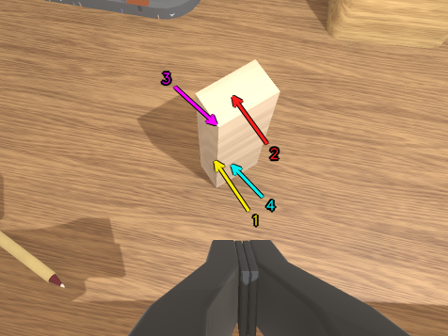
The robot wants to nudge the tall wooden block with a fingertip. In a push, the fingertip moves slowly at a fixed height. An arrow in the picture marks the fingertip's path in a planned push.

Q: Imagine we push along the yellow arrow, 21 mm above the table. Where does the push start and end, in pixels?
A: From (248, 210) to (215, 162)

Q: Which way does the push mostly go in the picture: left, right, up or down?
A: up

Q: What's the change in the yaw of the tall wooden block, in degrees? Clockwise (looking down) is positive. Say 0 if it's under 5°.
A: 44
